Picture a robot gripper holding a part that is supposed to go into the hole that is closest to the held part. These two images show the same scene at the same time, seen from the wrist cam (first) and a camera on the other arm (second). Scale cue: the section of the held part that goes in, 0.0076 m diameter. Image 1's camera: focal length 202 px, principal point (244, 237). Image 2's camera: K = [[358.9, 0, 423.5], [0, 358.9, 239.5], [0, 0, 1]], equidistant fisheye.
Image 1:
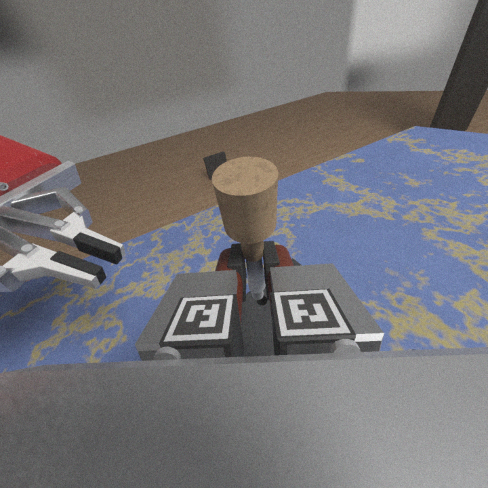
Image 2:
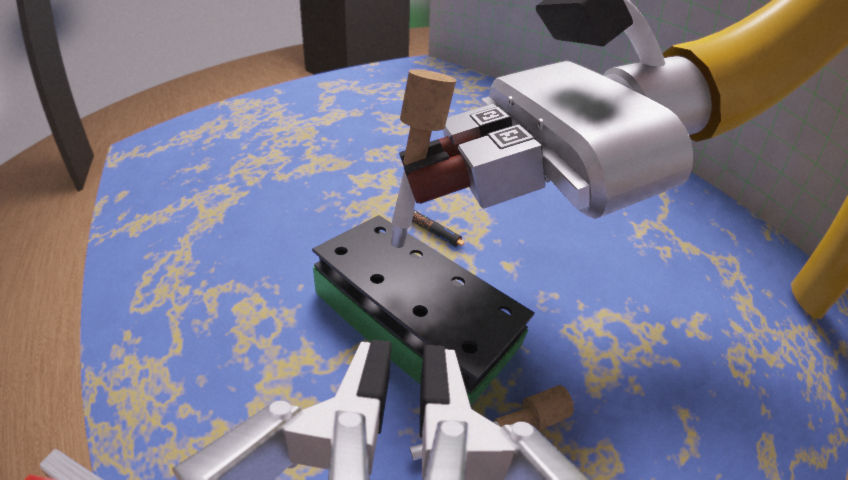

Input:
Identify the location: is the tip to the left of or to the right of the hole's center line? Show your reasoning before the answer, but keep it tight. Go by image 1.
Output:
Tip at (257, 294), hole at (261, 300)
Gap along the axis ≈ 27.7 mm
Pushed straight in, it lands at (259, 313)
Its miss has a component of 3.3 px to the left
Scale that way ≈ 1.31 px/mm
Offset = 3.3 / 1.31 = 2.5 mm
Answer: left
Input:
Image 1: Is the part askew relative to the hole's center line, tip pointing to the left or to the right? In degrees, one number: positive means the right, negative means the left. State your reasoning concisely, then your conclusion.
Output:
Tip at (257, 294)
50 mm back along its center line: (252, 250)
If it were straight, that would be at (252, 241)
The difference has a component of 0.0 px to the right
At about 2.13 px/mm, that's 0.0 / 2.13 = 0.0 mm
Its tail end leans asin(0.0 / 50) = 0° that way
Answer: 0
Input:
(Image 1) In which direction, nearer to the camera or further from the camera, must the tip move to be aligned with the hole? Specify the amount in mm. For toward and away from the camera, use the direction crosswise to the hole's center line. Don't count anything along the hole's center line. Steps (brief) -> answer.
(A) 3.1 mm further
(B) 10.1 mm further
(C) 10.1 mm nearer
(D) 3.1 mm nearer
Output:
Image 1: tip at (257, 294), hole at (261, 300)
Image 2: tip at (397, 243), hole at (377, 278)
Let g be the gap along the axis, d the offset away from image 1's camera, and s the offset to the right in image 1
s ≈ -2.5 mm
In image 1 it looks 3.7 mm out along the axis: 0.46 g + 0.89 d + 0.01 s = 3.7
In image 2 it looks 19.1 mm out along the axis: 0.72 g - 0.09 d + 0.69 s = 19.1
Solving: g = 27.7 mm, d = -10.1 mm
Answer: B
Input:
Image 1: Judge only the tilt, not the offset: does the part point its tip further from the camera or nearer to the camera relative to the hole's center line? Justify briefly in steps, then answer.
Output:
If it were straight, the part would be seen about 29° from end-on
It's seen about 23° from end-on
Its tail end leans 29 - 23 = 6° nearer to the camera, so its tip points further from the camera
Answer: further
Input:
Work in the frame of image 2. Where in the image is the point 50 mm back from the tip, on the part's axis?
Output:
(414, 159)
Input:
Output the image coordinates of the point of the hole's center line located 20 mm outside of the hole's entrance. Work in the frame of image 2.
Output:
(377, 252)
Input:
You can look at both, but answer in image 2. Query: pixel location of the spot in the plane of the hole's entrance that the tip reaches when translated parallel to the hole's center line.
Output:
(395, 280)
